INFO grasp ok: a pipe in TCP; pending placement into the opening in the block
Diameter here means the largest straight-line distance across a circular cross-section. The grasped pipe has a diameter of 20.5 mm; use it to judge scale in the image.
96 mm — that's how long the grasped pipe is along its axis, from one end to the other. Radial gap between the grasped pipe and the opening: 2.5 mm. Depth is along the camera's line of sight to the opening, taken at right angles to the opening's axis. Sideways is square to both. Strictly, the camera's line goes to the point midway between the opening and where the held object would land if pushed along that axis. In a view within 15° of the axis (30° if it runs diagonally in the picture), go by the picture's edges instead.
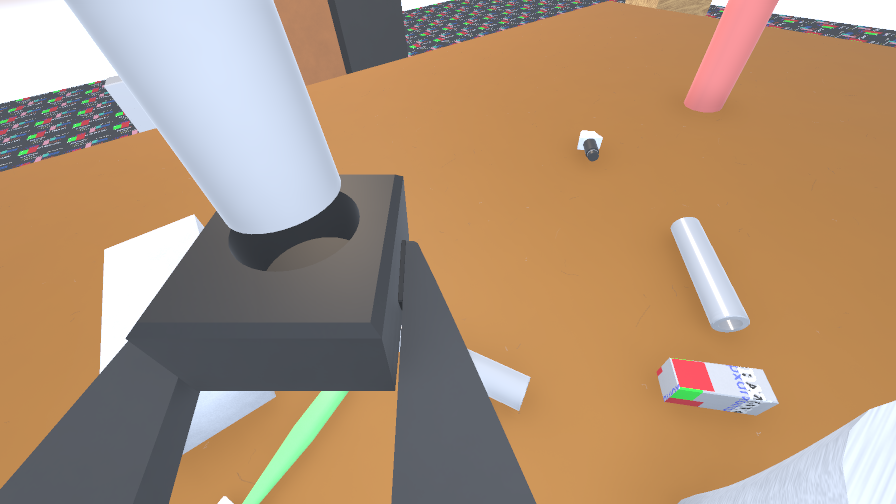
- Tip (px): [284, 195]
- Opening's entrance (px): [296, 223]
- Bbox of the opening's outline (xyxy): [228, 186, 359, 271]
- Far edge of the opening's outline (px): [282, 190]
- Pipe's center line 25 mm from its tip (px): [198, 34]
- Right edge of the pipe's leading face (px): [338, 175]
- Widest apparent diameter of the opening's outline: 135 px
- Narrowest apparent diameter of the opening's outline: 79 px
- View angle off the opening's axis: 52°
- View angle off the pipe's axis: 62°
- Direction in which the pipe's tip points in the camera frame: [0.12, 0.72, 0.69]
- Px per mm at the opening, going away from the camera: 3.1
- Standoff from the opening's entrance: 9.1 mm
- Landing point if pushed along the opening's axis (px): [299, 232]

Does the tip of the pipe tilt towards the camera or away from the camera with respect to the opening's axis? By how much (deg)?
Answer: Towards, 6°

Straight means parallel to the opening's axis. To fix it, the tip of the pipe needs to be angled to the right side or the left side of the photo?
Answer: It needs to be angled to the left side.

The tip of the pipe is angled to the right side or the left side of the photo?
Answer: It is angled to the right side.

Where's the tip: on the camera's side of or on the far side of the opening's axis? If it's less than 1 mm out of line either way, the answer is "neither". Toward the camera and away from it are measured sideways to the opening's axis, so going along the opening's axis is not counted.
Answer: Camera's side

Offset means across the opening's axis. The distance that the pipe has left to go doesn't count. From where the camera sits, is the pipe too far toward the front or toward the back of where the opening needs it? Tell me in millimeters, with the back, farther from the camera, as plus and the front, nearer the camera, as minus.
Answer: -3.2 mm
